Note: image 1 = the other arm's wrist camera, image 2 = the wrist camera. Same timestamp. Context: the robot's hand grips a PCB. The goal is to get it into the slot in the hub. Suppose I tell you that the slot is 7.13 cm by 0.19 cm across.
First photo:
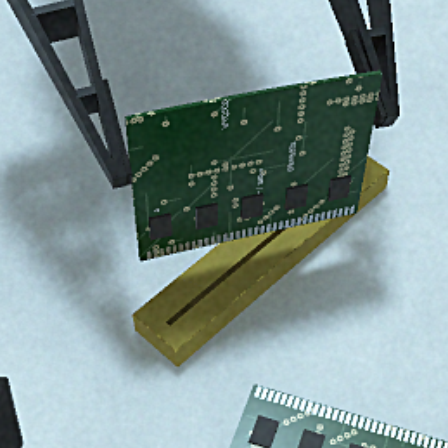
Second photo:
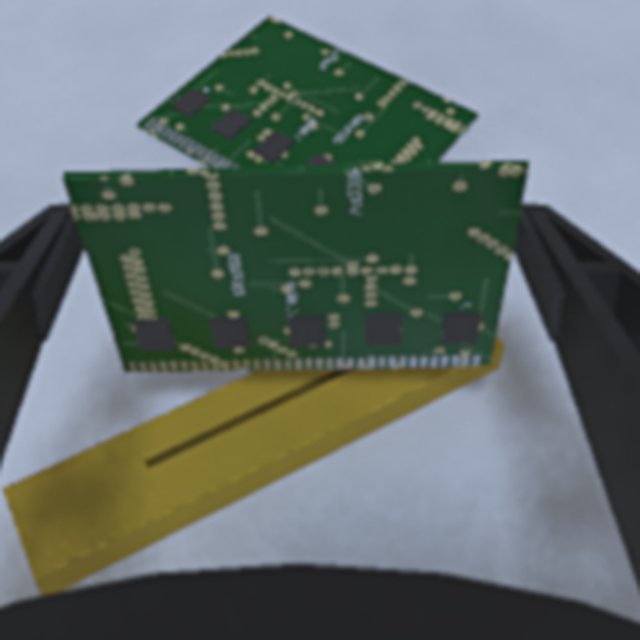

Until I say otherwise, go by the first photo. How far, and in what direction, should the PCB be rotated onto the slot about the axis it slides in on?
28 degrees counterclockwise
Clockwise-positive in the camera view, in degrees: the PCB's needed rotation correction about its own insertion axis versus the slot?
-28°
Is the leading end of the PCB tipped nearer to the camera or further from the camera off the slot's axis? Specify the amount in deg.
nearer, 2°
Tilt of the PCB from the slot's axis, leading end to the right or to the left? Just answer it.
left
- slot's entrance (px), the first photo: (249, 255)
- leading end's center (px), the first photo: (250, 234)
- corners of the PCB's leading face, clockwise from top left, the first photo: (143, 257), (351, 210), (352, 214), (144, 260)
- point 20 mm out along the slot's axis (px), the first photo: (249, 215)
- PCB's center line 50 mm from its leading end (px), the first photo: (256, 113)
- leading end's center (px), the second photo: (306, 366)
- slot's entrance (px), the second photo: (310, 386)
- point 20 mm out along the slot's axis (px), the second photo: (311, 329)
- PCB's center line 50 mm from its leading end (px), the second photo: (296, 201)
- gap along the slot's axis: 9 mm
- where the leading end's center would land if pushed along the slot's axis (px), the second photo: (306, 391)
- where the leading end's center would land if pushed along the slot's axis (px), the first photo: (250, 252)
